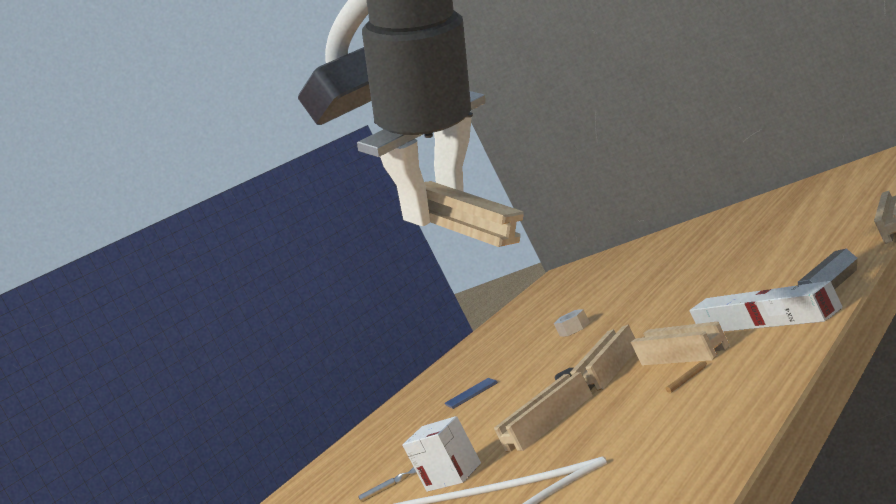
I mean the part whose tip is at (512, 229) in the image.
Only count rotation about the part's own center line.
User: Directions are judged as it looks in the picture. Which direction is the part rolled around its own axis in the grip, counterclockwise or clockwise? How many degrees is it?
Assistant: 17 degrees clockwise
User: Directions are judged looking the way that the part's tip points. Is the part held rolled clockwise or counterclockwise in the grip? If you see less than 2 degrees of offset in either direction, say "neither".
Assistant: counterclockwise
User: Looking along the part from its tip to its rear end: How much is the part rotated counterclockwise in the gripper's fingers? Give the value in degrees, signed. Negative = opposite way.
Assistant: -17
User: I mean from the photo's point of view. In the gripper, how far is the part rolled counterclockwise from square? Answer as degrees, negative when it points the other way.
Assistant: -17
